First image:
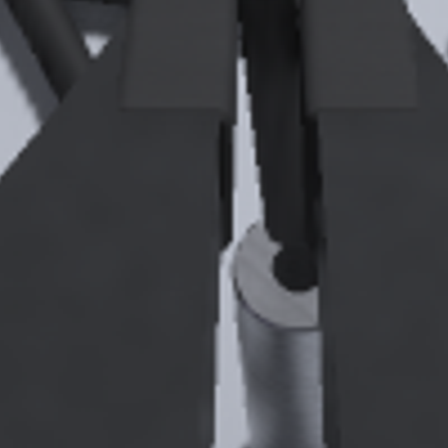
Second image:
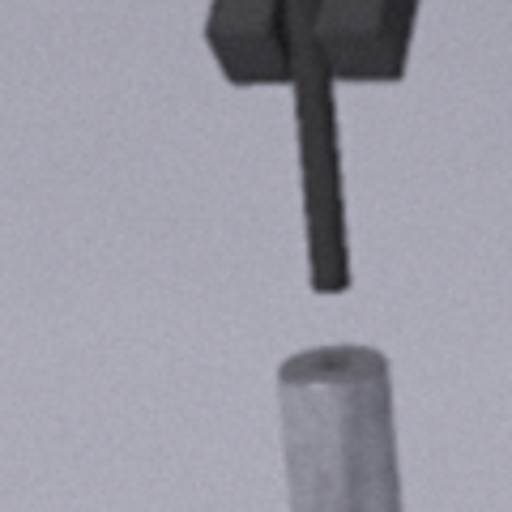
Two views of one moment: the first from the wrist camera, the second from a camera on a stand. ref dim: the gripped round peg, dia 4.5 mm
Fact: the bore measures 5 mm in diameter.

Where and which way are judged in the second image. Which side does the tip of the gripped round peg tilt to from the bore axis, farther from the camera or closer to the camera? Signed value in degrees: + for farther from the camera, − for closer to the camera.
5

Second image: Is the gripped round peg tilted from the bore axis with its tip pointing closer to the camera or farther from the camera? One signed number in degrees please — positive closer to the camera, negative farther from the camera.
-5

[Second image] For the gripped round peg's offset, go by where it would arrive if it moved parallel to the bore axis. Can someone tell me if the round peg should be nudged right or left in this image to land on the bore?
It should be nudged left.

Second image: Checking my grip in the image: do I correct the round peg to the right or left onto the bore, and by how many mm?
Left, 0.6 mm
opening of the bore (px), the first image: (299, 267)
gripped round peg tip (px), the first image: (289, 223)
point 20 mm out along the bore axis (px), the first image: (295, 164)
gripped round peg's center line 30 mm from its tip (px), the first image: (268, 23)
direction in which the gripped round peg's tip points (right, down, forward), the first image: [0.06, 0.66, 0.75]
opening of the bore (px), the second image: (332, 363)
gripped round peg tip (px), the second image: (331, 286)
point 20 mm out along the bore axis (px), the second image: (316, 191)
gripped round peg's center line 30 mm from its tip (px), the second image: (308, 31)
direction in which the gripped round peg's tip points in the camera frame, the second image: [0.03, 0.94, 0.34]
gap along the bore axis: 9.0 mm
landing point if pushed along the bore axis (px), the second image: (338, 363)
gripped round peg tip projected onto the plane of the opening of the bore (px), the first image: (291, 267)
